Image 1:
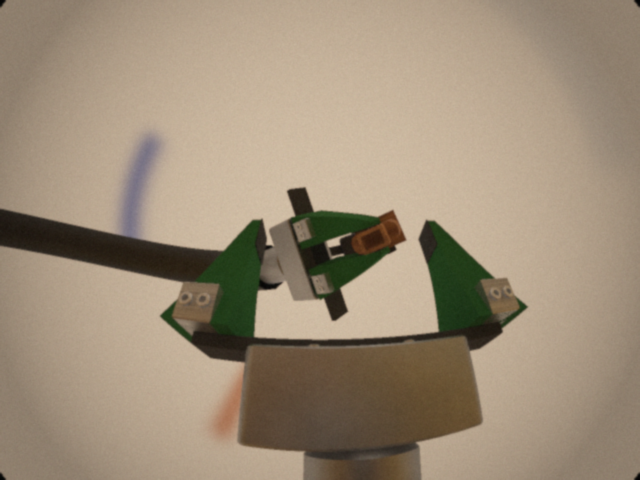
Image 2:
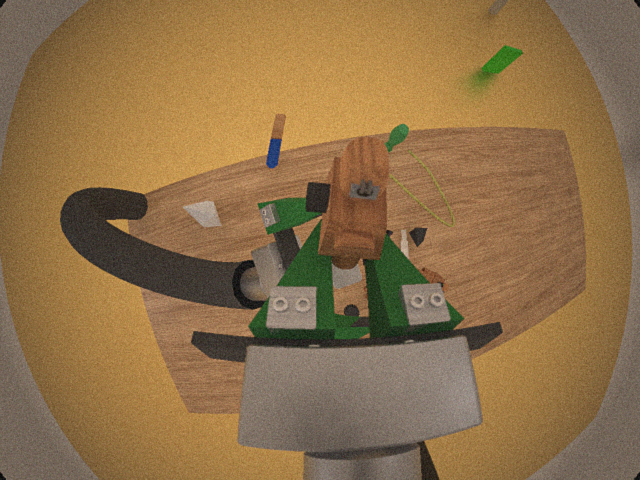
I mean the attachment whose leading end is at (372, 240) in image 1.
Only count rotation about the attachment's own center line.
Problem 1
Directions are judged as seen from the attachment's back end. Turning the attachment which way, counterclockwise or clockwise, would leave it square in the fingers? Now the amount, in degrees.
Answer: 5.8 deg counterclockwise
